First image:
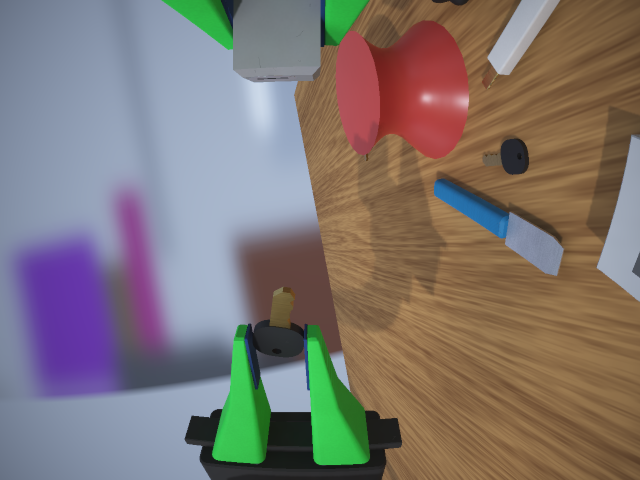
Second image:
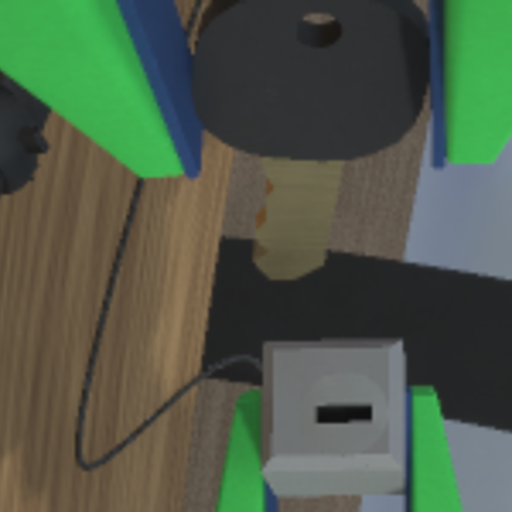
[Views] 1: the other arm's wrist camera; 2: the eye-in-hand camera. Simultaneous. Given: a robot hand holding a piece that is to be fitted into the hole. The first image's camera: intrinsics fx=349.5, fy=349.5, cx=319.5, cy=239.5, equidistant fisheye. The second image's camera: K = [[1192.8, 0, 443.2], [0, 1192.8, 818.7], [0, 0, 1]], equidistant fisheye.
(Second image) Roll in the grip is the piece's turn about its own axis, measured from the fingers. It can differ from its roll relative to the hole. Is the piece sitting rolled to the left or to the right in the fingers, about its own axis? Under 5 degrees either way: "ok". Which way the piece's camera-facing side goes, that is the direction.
ok
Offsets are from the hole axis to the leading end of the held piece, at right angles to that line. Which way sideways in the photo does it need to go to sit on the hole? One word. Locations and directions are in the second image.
right
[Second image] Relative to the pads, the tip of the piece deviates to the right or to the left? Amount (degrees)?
Left, 11 degrees
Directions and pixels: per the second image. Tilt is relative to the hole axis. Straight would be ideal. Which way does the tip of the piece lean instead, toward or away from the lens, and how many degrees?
Toward the lens, 15°
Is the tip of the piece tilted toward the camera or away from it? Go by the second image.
toward
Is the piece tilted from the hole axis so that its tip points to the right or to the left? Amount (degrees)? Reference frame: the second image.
Left, 15 degrees
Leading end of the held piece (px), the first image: (286, 289)
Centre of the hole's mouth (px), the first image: (272, 78)
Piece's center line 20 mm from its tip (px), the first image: (280, 325)
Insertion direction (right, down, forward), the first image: [0.00, -0.93, -0.36]
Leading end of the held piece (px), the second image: (281, 270)
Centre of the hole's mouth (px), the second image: (343, 413)
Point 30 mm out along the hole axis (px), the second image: (330, 360)
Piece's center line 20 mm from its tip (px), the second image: (299, 144)
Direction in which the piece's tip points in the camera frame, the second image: [-0.19, 0.22, 0.95]
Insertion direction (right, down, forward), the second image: [-0.02, -0.08, 1.00]
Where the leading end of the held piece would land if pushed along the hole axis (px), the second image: (328, 420)
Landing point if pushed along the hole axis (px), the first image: (280, 77)
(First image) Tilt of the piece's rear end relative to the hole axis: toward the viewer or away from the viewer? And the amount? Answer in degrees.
Away, 19 degrees
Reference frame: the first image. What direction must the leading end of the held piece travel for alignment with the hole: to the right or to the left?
Left
